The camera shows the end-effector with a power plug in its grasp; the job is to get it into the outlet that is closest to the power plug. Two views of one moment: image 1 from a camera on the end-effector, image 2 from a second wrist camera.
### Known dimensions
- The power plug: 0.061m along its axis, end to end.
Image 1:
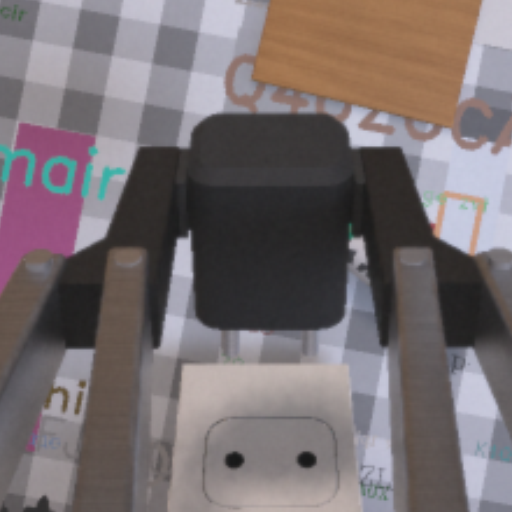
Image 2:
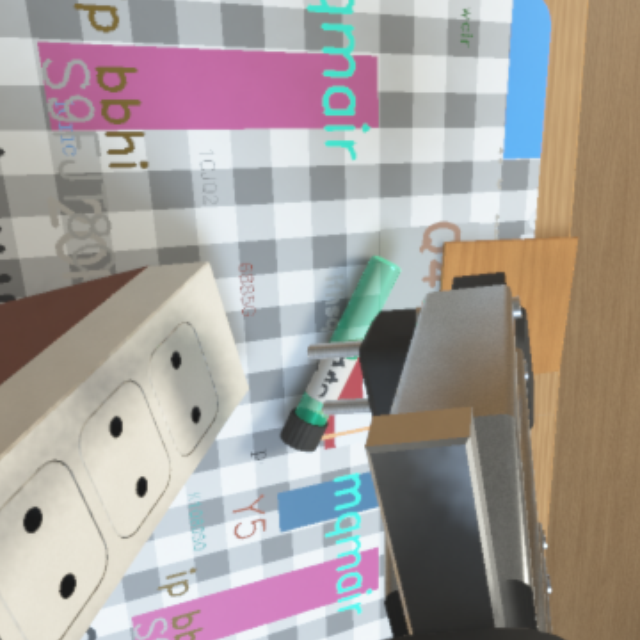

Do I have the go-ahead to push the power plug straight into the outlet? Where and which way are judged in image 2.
Yes. It's lined up and straight, so guide it straight in.
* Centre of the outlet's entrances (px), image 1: (270,460)
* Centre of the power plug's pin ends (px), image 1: (270,351)
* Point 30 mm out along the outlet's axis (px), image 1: (270,378)
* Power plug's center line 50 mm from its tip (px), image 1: (270,182)
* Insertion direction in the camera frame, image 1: [0.00, 0.87, 0.50]
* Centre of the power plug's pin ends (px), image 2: (316,380)
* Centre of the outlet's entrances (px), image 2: (186,388)
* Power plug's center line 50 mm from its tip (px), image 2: (490,369)
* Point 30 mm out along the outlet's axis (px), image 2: (284,381)
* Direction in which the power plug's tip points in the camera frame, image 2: [-0.99, 0.07, 0.11]
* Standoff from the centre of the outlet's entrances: 40 mm
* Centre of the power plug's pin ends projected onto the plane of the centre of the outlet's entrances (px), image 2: (185,388)
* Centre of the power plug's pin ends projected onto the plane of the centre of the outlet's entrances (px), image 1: (270,461)
